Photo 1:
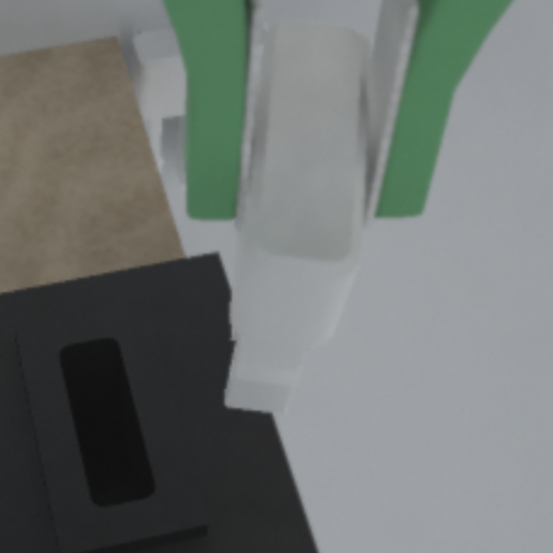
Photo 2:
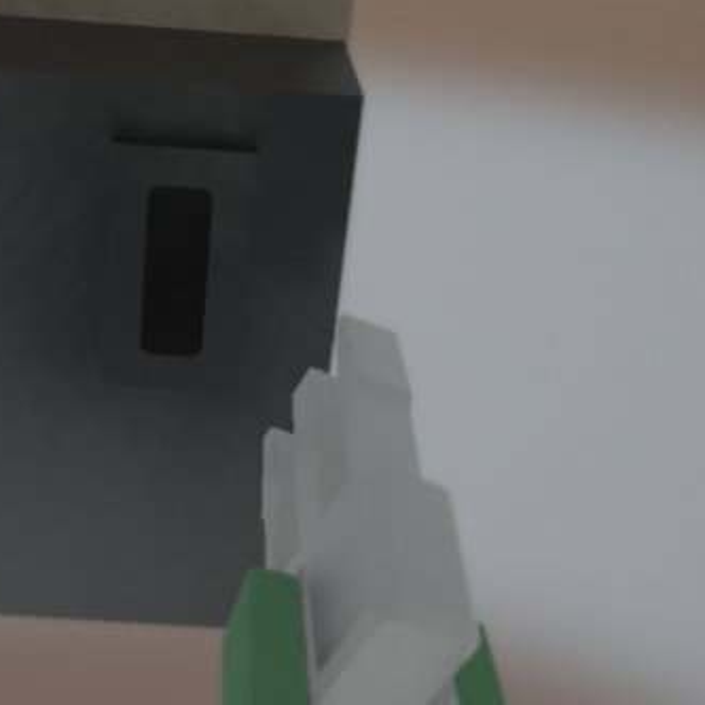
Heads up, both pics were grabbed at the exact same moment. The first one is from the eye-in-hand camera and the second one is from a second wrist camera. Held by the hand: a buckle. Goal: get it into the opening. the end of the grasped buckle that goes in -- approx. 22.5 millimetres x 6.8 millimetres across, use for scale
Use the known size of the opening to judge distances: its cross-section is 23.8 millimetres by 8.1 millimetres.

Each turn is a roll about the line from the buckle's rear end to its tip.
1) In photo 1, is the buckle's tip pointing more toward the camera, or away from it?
Away

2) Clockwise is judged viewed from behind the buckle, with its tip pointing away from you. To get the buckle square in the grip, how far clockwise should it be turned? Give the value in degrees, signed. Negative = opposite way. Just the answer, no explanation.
-8

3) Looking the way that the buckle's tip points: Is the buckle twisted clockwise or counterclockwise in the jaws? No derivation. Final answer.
Clockwise

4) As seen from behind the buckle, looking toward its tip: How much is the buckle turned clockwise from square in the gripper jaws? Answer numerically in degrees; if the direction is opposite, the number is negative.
8

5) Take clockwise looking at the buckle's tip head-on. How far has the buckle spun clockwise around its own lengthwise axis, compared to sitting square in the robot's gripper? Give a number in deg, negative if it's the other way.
-8
